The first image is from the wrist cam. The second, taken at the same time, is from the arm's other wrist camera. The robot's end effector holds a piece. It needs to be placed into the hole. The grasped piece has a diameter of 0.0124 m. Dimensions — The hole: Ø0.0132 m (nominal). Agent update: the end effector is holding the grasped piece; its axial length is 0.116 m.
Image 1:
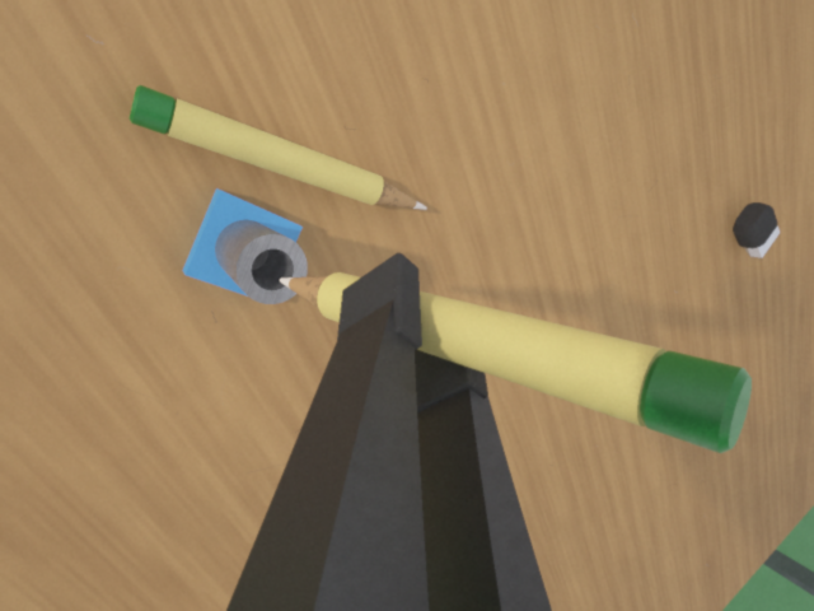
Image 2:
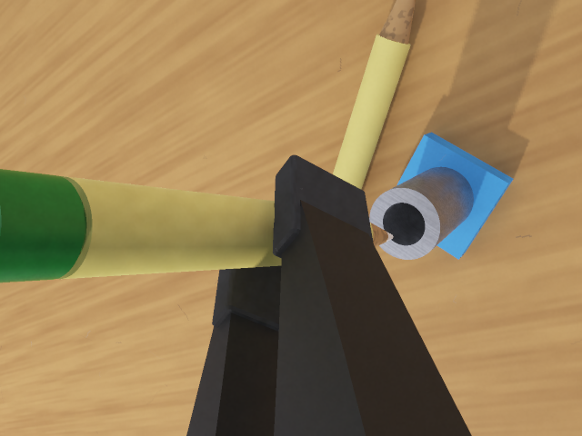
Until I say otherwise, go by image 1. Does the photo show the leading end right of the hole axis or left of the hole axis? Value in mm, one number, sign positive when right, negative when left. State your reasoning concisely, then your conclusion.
Leading end at [281, 280], hole at [273, 269]
Gap along the axis ≈ 11.3 mm
Pushed straight in, it lands at [271, 272]
Its miss has a component of 1.9 px left
Scale that way ≈ 3.24 px/mm
Offset = 1.9 / 3.24 = 0.6 mm
So: -0.6

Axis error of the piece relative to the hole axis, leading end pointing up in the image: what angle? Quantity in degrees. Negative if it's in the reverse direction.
-1
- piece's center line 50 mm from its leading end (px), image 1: [403, 315]
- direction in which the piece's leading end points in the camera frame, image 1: [-0.71, -0.19, 0.67]
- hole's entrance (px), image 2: [403, 224]
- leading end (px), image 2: [391, 236]
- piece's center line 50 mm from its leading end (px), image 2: [296, 234]
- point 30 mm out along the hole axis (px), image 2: [360, 254]
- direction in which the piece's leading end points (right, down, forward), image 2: [0.54, 0.04, 0.84]
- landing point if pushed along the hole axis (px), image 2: [405, 226]

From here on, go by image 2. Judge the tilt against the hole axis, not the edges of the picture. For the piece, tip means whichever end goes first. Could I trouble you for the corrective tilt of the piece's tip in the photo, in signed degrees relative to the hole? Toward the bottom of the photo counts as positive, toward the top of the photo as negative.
-16°

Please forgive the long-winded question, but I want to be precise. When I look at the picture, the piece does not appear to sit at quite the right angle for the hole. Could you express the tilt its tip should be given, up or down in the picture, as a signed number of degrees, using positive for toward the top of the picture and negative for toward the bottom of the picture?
+16°
